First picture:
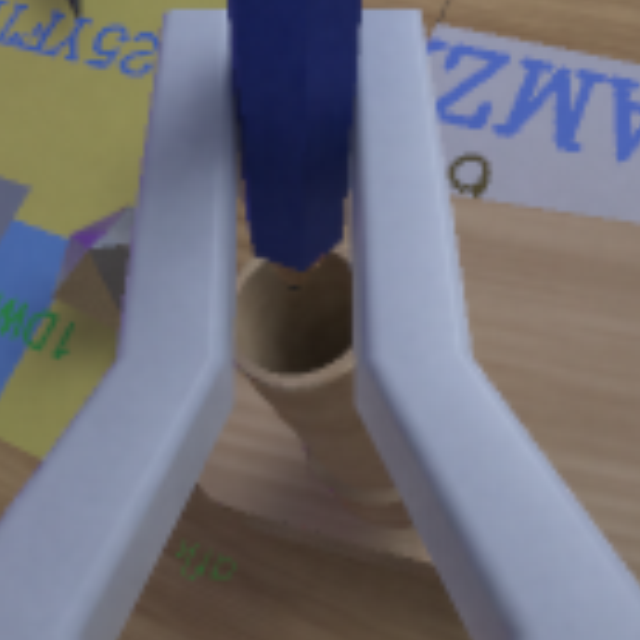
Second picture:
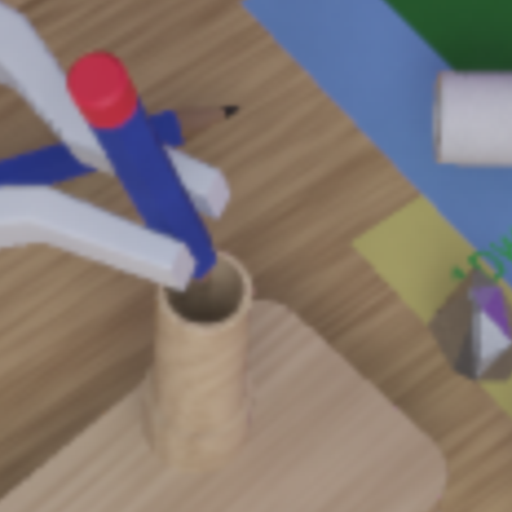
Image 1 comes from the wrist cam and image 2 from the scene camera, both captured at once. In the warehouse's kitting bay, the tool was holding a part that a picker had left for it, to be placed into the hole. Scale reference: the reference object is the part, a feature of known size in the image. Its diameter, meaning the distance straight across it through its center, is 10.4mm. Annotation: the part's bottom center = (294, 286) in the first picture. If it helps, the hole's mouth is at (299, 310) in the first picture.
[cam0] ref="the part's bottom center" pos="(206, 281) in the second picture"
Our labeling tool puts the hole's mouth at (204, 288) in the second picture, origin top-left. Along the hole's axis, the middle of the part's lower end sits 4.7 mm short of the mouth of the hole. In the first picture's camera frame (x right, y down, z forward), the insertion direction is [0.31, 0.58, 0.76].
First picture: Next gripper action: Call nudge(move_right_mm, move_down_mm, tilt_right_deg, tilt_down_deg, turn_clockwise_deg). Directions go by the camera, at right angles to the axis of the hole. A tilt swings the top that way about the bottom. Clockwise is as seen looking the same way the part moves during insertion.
nudge(-0.8, 0.7, -16, -5, 0)
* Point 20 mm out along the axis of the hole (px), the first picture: (244, 230)
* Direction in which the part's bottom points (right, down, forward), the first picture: [0.03, 0.54, 0.84]
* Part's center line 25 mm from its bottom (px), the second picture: (185, 242)
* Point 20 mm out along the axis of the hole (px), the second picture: (207, 237)
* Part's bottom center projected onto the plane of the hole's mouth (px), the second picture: (205, 292)
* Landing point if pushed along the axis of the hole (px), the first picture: (305, 303)
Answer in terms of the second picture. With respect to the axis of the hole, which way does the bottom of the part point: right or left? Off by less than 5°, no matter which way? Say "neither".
Right
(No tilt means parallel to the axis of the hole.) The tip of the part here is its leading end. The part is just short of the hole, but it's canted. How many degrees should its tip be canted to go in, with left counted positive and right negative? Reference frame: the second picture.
+11°
